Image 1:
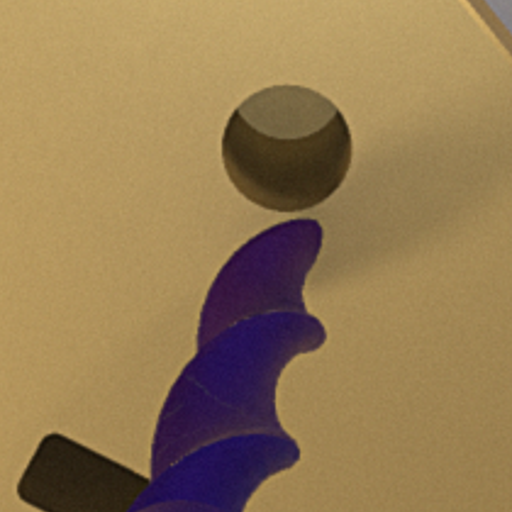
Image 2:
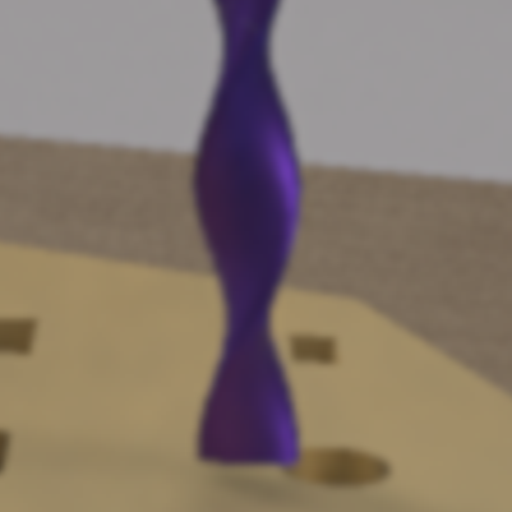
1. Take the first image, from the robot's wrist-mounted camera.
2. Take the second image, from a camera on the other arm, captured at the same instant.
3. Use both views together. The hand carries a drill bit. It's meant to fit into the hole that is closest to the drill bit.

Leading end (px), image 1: (281, 265)
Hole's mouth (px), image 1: (287, 148)
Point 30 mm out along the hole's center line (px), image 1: (285, 244)
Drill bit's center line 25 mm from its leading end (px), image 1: (251, 365)
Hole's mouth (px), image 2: (335, 466)
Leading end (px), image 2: (248, 459)
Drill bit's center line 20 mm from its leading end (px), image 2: (247, 246)
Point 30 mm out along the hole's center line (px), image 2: (357, 154)
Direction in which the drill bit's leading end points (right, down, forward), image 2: [0.00, 0.95, 0.31]
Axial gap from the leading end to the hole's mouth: 1.9 mm
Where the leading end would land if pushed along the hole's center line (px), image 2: (247, 478)
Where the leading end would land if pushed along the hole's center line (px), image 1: (281, 259)

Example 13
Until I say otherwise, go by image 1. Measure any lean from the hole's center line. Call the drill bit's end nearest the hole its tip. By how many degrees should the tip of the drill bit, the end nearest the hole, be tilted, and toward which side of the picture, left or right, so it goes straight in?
5° to the left

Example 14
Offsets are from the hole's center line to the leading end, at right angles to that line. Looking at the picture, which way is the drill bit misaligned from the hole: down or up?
Down

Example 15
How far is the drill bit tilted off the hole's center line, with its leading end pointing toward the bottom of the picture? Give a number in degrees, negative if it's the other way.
-1

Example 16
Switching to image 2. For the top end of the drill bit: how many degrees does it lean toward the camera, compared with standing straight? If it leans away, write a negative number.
-3°

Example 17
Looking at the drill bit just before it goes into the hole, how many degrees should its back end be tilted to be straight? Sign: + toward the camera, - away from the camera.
+3°
